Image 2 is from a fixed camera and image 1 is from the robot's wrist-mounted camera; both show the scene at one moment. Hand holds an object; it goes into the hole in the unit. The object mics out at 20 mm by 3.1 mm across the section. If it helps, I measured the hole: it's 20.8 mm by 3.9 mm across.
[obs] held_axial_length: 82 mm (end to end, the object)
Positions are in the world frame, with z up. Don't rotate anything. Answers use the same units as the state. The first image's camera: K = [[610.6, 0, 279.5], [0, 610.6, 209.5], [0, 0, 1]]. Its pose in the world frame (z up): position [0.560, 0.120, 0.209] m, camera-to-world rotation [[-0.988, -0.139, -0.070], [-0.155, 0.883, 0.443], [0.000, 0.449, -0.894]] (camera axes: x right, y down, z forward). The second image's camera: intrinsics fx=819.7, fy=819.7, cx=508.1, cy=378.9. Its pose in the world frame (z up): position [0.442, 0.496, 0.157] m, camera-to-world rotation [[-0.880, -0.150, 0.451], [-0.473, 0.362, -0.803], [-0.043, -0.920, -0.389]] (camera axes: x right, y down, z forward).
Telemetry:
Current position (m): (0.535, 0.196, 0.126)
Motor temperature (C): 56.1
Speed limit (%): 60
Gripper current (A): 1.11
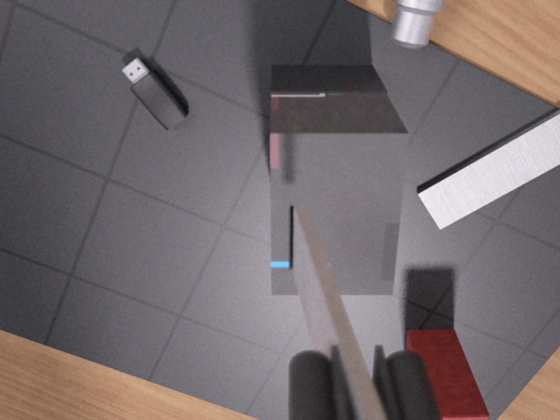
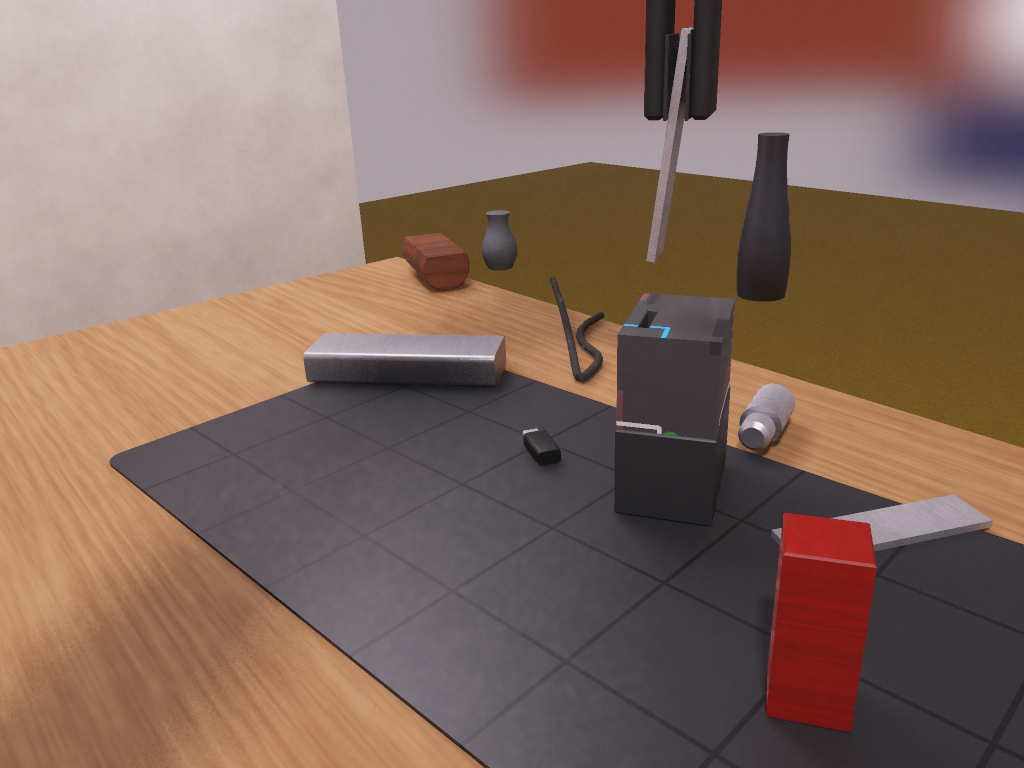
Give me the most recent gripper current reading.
1.11 A
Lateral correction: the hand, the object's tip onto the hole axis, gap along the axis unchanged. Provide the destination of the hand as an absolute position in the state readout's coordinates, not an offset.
(0.533, 0.208, 0.126)
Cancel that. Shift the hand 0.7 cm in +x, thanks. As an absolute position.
(0.542, 0.196, 0.126)
